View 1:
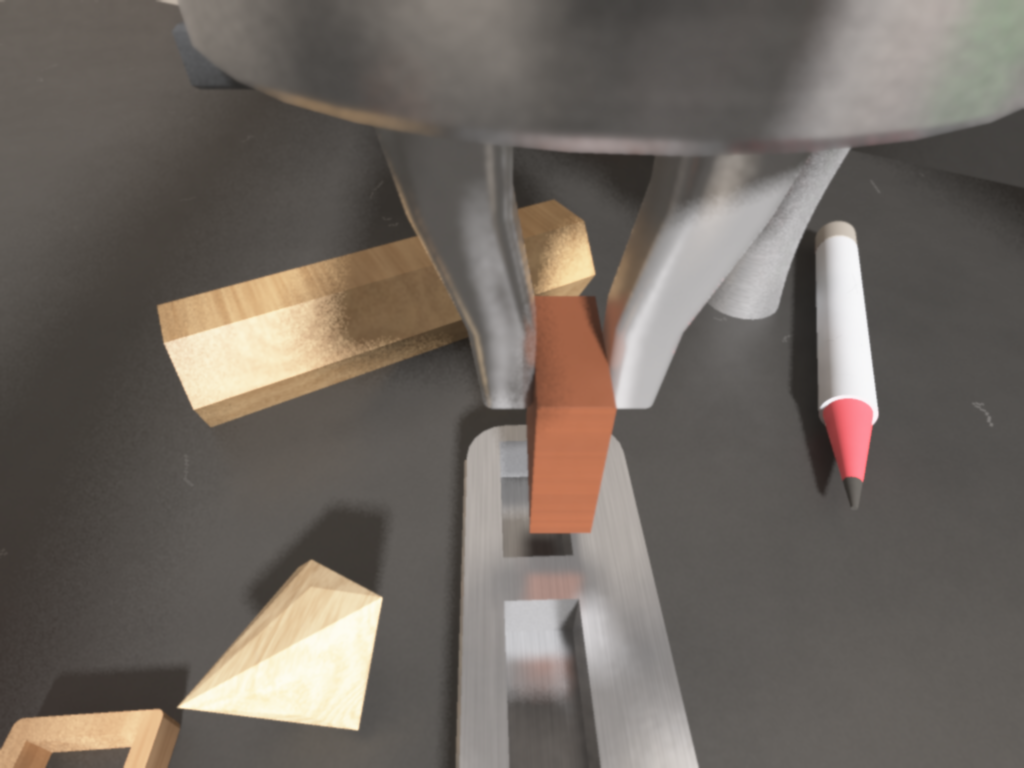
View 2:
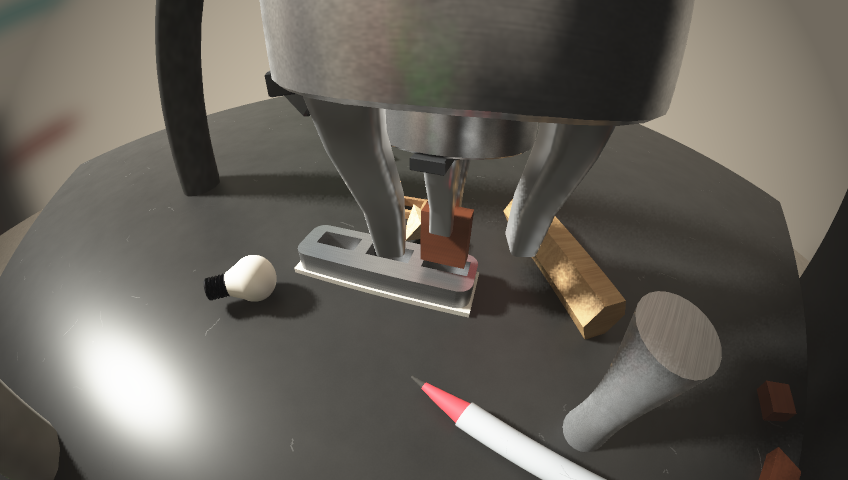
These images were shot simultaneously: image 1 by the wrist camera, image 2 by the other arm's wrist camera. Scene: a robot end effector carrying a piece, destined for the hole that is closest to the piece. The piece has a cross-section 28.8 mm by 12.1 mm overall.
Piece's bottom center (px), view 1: (555, 473)
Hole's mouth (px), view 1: (533, 493)
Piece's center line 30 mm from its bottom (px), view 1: (566, 374)
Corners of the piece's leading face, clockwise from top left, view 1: (526, 423), (577, 423), (590, 533), (529, 533)
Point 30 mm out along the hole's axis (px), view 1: (538, 402)
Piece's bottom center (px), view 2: (444, 258)
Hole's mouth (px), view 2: (446, 264)
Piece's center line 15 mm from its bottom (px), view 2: (445, 239)
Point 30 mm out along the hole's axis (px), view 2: (450, 227)
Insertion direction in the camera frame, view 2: [-0.04, 0.80, 0.60]
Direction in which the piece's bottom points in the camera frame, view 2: [-0.02, 0.80, 0.60]
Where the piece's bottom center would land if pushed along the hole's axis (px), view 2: (443, 268)
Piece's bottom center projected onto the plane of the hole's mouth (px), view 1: (553, 496)
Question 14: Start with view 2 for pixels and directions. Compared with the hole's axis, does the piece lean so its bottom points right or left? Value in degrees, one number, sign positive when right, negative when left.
1
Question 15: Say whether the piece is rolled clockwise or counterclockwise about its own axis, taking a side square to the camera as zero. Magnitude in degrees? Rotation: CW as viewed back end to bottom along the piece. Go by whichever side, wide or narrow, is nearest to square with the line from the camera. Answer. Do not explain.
Clockwise, 12°
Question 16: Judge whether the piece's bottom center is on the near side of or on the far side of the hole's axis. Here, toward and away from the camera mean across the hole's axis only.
Near side
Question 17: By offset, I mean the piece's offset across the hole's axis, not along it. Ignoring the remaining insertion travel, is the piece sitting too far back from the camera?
No.
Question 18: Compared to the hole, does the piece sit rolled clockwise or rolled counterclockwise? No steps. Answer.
Clockwise
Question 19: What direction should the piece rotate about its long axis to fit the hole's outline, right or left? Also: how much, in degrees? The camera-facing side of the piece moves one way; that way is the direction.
Right, 2°
